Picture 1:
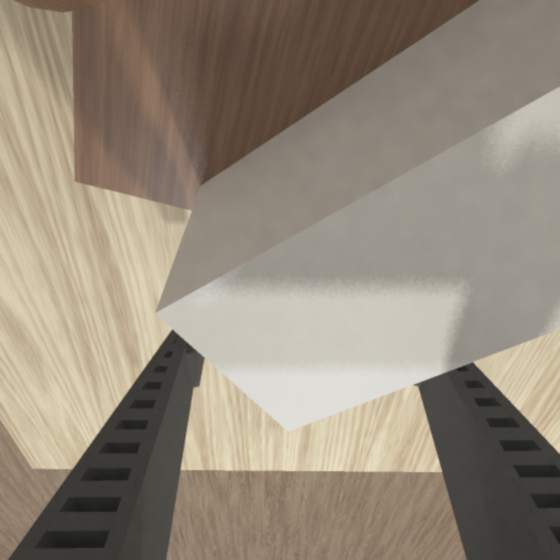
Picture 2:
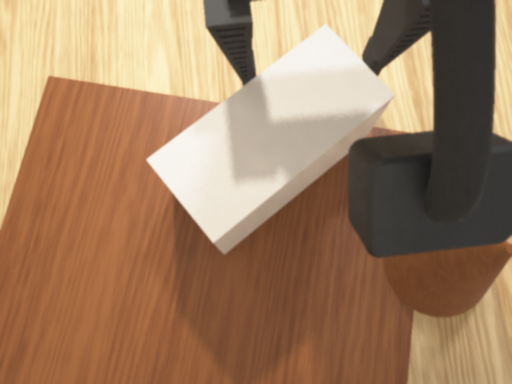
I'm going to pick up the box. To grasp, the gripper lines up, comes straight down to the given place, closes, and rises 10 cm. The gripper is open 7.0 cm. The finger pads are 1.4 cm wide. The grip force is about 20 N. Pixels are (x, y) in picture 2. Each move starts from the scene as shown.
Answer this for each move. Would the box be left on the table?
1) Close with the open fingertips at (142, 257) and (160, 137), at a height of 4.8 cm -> Yes.
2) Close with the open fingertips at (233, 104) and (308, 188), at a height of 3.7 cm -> No.
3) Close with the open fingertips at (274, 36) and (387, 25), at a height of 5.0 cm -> Yes.
